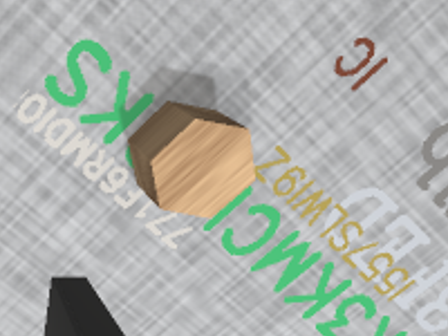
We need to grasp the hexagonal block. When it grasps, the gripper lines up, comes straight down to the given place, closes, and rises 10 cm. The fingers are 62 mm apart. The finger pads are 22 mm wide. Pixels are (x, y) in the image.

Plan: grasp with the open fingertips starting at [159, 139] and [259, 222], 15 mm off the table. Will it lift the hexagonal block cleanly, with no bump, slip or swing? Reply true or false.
false
